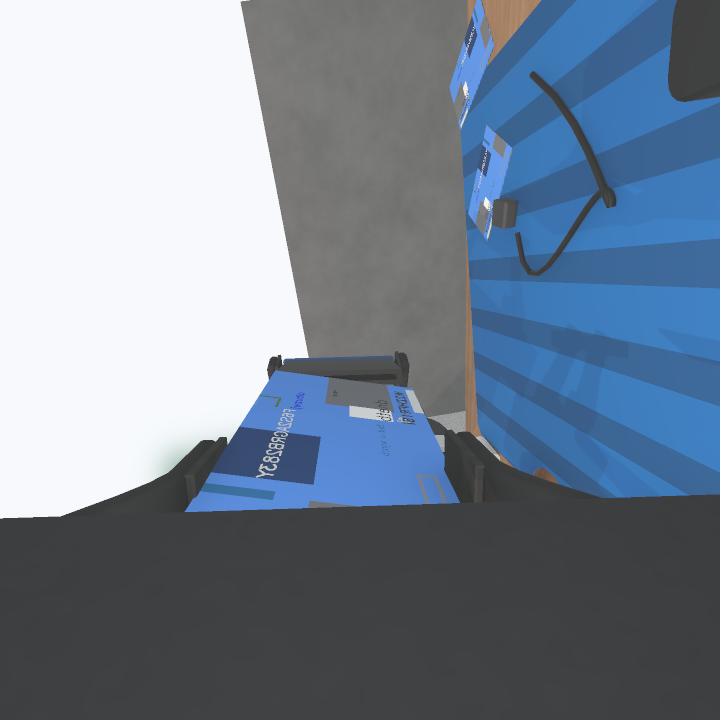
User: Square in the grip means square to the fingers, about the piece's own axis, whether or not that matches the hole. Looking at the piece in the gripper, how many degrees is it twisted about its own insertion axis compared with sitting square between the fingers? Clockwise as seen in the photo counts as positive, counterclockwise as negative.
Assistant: 9°
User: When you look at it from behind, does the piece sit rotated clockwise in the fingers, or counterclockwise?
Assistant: clockwise
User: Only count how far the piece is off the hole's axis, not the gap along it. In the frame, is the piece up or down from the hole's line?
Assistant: It's up from the line in the frame.
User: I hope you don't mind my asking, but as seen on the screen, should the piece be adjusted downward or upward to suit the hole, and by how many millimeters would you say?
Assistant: Downward, 5.3 mm
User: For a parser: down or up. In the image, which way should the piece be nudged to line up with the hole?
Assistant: down
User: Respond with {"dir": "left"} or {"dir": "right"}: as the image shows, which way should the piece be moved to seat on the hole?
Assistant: {"dir": "left"}
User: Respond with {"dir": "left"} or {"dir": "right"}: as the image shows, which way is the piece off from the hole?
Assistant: {"dir": "right"}
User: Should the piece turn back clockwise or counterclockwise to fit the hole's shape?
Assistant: counterclockwise
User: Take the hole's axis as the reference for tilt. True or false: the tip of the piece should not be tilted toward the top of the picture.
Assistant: True
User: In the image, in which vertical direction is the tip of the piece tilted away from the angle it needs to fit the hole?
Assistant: Up
